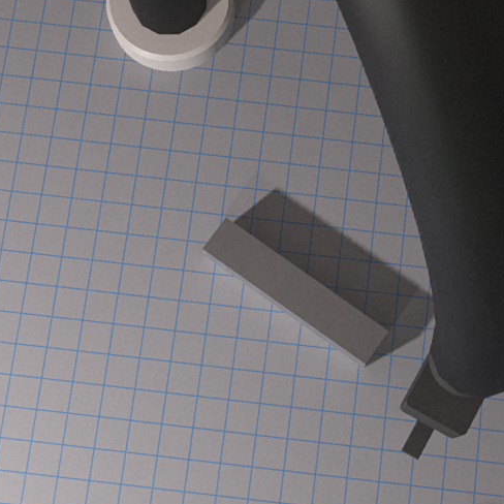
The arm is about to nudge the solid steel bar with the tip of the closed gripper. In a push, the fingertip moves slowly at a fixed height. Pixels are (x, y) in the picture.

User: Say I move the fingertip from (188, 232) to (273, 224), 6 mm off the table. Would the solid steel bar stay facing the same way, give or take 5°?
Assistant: No

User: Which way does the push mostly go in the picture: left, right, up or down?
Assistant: right
